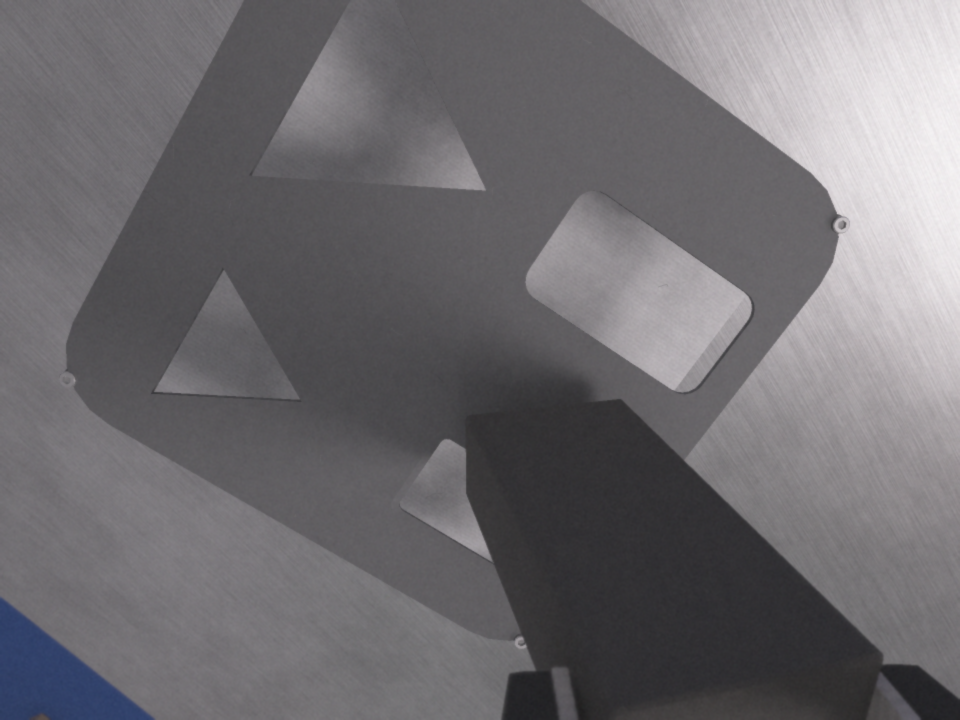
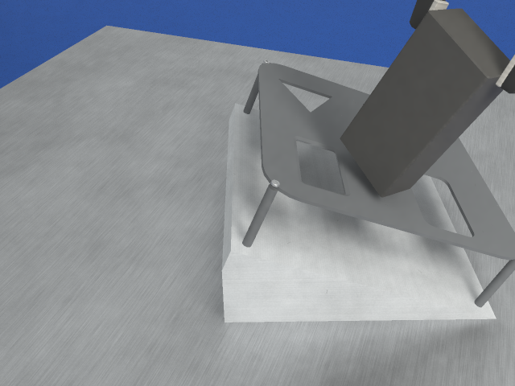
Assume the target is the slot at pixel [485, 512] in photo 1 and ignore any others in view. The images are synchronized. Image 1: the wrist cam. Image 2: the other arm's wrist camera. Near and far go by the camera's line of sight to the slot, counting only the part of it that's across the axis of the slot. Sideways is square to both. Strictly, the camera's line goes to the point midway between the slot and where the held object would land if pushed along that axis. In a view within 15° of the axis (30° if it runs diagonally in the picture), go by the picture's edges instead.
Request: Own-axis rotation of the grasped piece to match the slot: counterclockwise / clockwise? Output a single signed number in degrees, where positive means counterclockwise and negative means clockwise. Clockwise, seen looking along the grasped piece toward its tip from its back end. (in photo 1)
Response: -35

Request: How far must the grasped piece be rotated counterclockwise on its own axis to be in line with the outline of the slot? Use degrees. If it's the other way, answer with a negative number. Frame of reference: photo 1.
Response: -35

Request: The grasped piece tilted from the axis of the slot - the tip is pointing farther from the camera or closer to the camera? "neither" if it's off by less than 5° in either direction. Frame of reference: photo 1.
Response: Closer

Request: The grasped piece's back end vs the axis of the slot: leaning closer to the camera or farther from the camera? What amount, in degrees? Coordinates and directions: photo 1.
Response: Farther, 10°

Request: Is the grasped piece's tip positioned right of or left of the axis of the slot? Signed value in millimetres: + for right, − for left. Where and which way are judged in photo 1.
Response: 17.2

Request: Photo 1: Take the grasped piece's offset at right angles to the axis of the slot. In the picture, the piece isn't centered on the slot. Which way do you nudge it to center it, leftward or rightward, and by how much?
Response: Leftward, 17.2 mm

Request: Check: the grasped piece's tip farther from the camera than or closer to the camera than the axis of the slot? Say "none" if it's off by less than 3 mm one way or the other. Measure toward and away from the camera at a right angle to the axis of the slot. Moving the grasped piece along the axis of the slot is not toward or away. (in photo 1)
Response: Closer

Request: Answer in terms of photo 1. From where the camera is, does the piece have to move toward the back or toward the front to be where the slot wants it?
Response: back
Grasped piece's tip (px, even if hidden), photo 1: x=544, y=446
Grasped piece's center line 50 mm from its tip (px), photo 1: x=636, y=584
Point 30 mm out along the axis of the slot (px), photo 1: x=487, y=574
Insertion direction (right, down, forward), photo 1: [-0.01, -0.23, 0.97]
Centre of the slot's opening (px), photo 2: x=320, y=164
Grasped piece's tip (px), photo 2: x=374, y=163
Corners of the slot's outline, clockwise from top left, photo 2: x=296, y=137, x=336, y=149, x=347, y=194, x=302, y=181
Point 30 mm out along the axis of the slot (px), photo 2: x=345, y=115
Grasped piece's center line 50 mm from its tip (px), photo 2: x=430, y=95
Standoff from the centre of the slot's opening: 9.6 mm
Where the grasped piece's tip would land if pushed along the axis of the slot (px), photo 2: x=366, y=177
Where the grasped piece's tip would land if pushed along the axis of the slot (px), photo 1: x=540, y=433

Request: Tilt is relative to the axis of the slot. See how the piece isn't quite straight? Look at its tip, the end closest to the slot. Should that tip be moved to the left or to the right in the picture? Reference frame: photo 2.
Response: Right

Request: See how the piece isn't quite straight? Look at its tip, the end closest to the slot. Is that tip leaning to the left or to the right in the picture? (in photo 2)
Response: Left

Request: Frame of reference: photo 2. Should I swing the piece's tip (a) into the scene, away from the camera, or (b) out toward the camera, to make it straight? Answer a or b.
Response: b

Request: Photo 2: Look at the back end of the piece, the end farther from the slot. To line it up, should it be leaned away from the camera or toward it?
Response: Away
